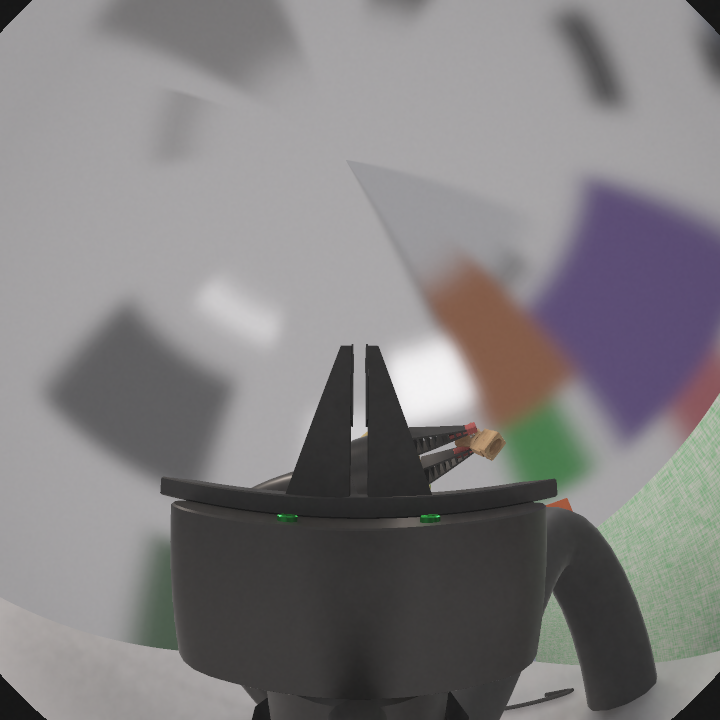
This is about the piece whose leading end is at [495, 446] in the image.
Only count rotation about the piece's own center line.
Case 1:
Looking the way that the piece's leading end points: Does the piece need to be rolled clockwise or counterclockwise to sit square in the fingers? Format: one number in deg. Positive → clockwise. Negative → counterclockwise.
-19
